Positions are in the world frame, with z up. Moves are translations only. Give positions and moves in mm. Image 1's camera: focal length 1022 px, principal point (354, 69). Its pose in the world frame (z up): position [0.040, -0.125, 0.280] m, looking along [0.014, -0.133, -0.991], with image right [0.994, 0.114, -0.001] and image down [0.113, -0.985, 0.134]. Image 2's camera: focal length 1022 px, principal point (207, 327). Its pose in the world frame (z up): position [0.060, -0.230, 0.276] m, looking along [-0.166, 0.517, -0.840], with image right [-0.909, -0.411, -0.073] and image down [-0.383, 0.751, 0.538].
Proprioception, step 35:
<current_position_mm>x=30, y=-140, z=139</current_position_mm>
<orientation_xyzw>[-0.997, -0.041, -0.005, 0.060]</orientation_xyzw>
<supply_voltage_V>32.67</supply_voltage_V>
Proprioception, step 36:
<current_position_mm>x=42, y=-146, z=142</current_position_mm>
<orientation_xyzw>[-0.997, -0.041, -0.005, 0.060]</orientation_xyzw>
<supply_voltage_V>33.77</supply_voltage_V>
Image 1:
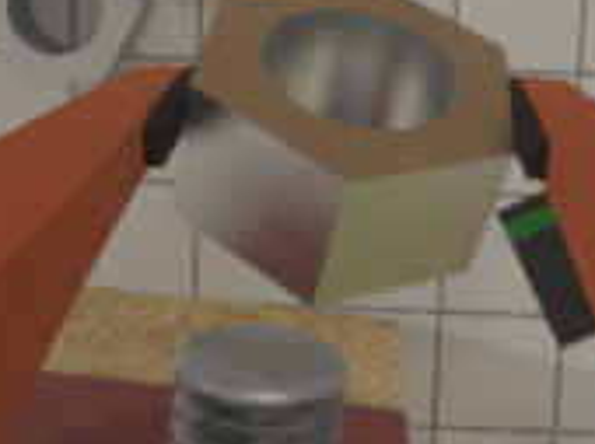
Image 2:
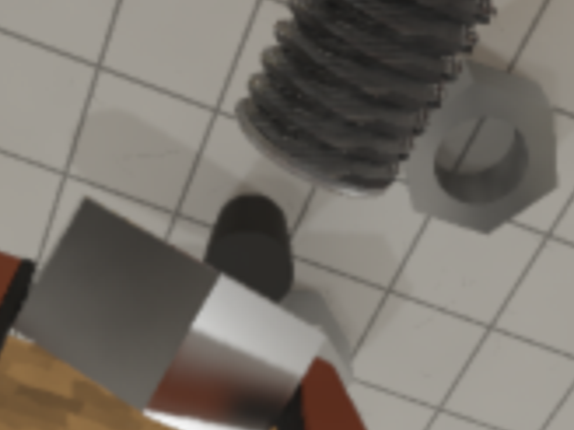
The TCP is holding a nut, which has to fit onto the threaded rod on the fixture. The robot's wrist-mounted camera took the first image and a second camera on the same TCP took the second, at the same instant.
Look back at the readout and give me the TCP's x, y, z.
x=42, y=-146, z=142
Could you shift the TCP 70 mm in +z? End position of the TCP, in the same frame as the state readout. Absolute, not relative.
x=42, y=-146, z=212
